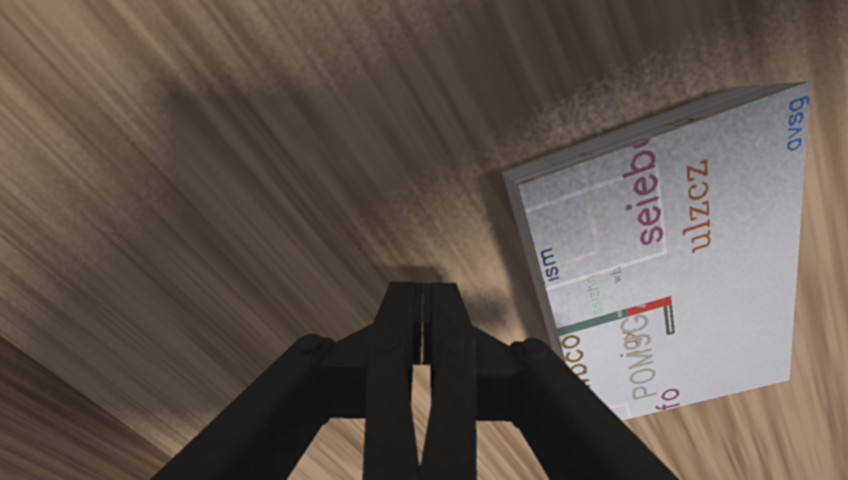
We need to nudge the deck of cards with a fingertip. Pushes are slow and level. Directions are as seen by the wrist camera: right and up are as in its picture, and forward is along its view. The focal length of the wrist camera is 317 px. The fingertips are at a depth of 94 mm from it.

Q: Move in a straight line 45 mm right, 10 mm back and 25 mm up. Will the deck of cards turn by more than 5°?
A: Yes.
